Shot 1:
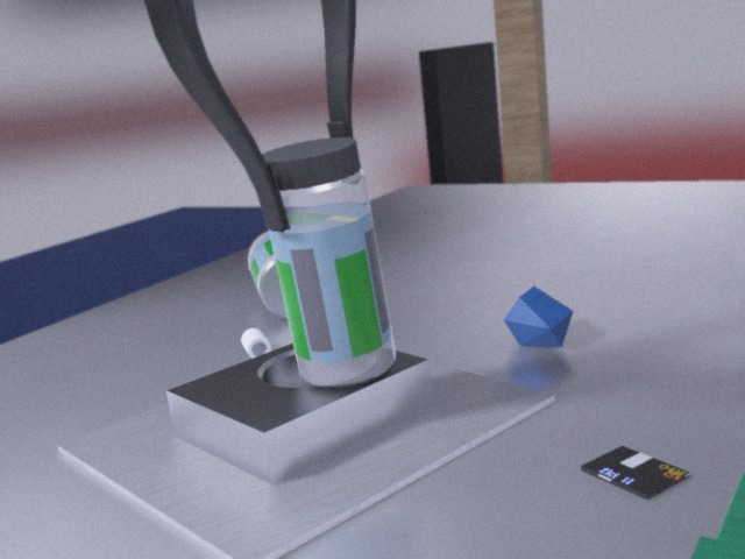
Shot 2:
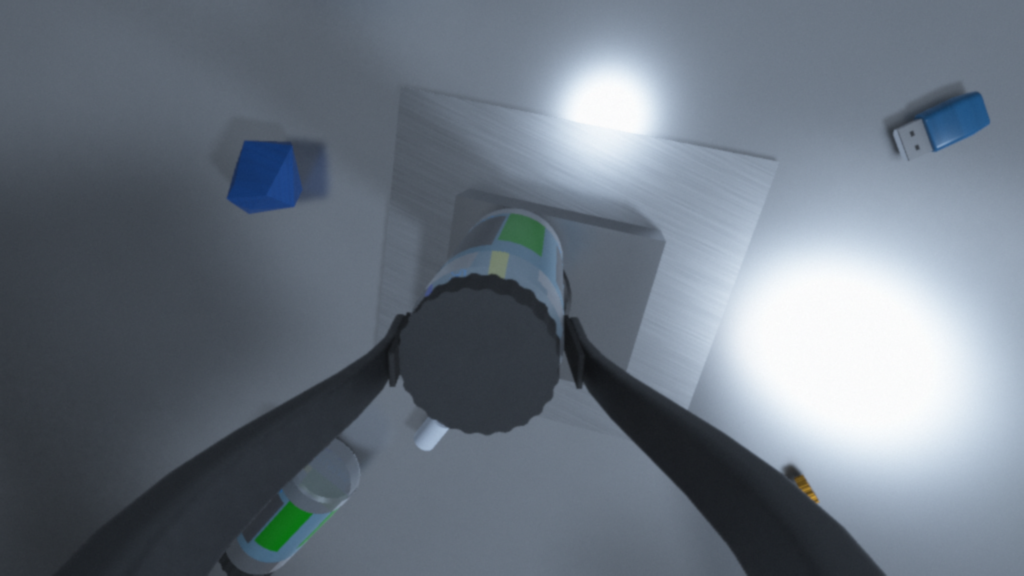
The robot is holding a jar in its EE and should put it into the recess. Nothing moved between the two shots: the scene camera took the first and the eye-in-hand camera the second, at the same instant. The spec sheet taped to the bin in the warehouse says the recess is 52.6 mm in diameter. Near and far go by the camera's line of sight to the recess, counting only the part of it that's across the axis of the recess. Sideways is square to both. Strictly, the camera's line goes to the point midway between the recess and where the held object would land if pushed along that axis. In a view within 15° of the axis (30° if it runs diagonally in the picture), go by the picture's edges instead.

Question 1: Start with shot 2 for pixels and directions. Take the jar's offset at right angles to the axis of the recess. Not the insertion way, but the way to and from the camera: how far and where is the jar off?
18.2 mm too close to the camera
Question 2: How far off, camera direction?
18.2 mm too close to the camera.
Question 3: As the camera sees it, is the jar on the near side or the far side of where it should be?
the near side
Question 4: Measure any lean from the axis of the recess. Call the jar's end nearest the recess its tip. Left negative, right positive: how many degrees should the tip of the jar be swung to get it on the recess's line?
4.7°
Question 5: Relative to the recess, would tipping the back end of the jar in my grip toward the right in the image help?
No
